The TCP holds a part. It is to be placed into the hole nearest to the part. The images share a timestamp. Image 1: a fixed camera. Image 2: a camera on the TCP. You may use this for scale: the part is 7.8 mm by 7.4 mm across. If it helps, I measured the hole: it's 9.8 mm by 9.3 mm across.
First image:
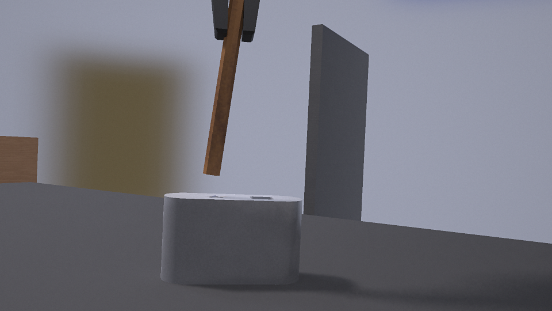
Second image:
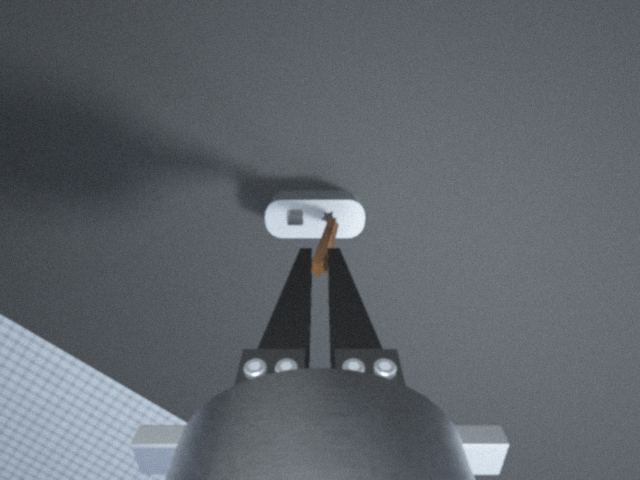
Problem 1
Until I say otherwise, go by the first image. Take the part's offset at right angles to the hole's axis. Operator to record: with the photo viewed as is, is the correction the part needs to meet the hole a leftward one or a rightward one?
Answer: Rightward

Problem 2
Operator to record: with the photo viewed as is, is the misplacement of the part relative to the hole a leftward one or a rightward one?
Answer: Leftward

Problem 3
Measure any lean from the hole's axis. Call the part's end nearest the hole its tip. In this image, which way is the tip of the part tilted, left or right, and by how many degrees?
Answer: Left, 6.2 degrees
